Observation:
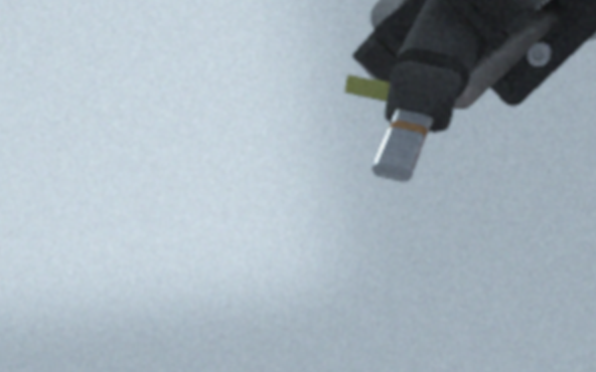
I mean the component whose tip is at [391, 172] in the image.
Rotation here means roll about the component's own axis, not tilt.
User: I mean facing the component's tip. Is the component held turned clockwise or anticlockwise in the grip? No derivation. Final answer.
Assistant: anticlockwise
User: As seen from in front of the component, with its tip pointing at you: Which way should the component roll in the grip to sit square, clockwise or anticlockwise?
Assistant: clockwise
